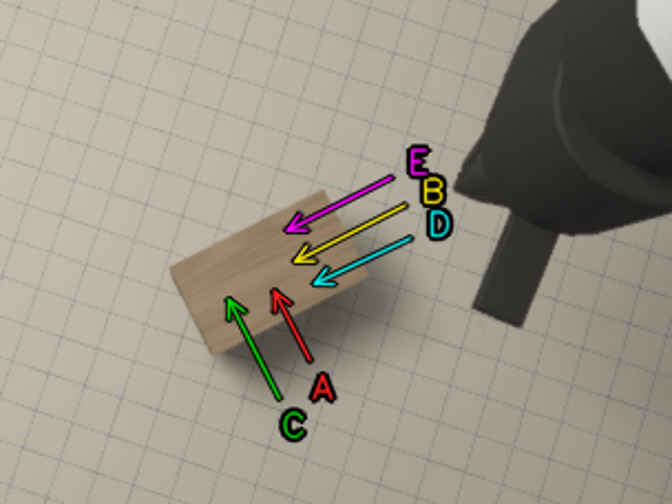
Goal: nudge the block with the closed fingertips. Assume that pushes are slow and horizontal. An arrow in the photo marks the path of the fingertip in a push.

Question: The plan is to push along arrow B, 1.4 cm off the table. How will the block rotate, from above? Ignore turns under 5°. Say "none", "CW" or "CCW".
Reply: none
